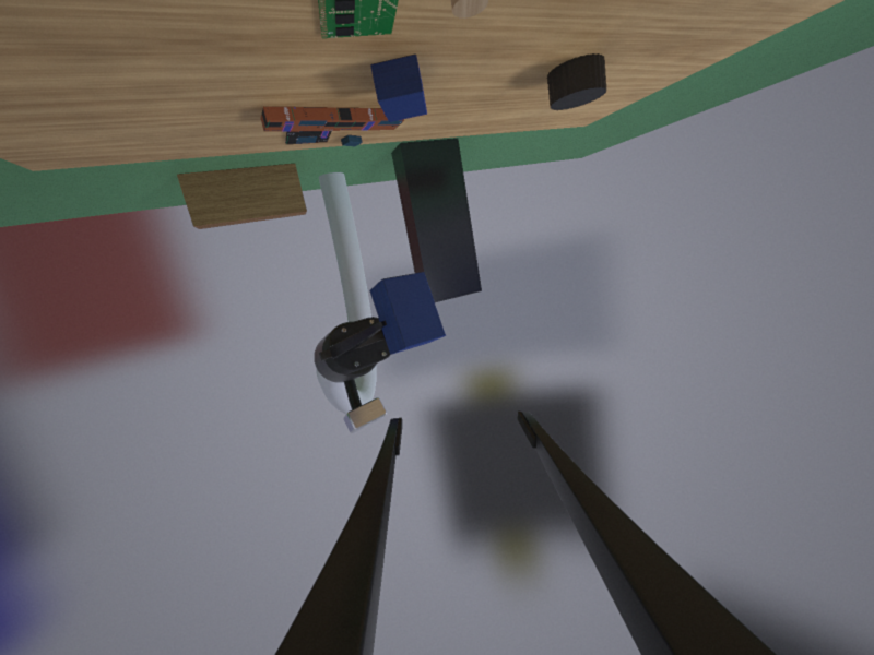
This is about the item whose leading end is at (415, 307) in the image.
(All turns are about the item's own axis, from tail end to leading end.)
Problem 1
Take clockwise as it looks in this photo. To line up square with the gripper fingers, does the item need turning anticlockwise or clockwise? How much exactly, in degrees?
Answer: 3 deg anticlockwise
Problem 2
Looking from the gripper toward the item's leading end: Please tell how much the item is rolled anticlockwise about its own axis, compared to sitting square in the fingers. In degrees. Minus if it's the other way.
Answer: 3
